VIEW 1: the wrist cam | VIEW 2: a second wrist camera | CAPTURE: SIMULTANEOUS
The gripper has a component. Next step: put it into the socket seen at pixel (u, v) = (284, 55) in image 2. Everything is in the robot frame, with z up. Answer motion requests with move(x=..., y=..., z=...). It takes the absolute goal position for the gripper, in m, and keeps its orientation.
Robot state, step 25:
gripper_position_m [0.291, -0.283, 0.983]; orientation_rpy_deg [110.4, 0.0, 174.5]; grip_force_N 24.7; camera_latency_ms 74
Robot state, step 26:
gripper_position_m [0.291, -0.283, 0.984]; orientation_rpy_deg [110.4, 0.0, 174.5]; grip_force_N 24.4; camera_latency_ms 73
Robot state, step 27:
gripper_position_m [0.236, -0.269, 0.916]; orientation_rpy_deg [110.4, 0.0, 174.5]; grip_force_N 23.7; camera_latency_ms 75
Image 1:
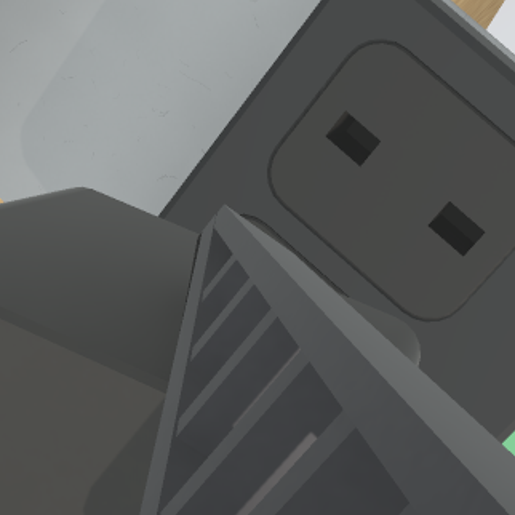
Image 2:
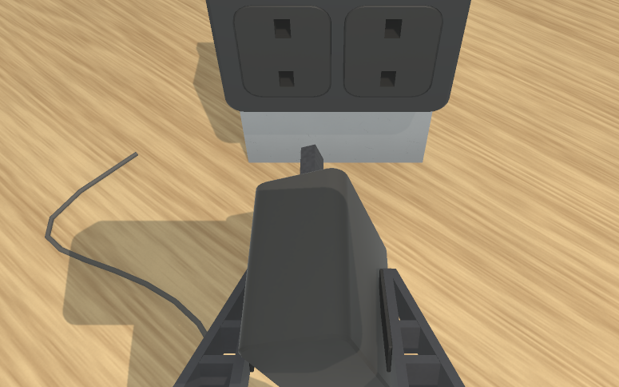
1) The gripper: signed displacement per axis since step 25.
[-0.055, 0.014, -0.067]
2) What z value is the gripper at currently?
0.916
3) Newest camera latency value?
75 ms
